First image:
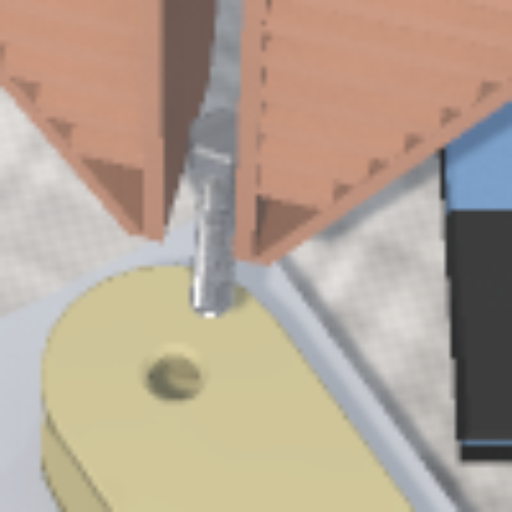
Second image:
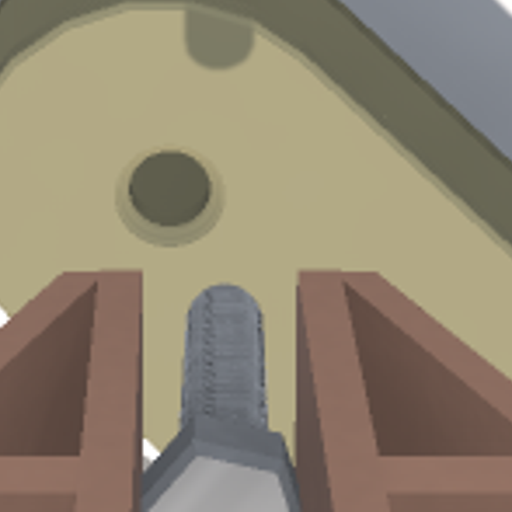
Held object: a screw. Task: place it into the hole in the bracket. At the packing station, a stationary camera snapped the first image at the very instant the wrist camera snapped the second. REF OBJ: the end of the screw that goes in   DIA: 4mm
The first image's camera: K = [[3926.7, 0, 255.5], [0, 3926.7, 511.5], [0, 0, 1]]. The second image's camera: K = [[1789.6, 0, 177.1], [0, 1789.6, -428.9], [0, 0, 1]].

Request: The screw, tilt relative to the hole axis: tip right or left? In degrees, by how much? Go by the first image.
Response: 1° left
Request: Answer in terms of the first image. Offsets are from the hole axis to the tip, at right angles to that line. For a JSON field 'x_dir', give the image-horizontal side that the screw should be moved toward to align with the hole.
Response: left
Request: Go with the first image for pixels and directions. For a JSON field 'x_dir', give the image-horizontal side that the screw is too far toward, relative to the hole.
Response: right
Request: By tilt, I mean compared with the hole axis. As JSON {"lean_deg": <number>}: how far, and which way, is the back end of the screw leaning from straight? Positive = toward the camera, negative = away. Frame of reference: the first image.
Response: {"lean_deg": -13}
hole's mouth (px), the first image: (174, 372)
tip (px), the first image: (210, 303)
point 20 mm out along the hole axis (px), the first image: (181, 263)
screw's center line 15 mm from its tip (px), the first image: (221, 187)
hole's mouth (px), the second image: (169, 196)
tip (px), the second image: (224, 321)
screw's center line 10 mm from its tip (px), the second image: (223, 404)
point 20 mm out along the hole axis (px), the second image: (168, 415)
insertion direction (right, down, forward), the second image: [0.00, -0.18, 0.98]
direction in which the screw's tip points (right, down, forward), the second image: [0.03, 0.04, 1.00]
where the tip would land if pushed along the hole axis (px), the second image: (218, 187)
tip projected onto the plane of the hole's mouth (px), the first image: (205, 374)
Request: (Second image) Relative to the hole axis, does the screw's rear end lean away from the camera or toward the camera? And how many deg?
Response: 12° toward
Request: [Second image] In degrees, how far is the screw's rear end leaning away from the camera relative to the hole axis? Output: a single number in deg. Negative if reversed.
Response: -12
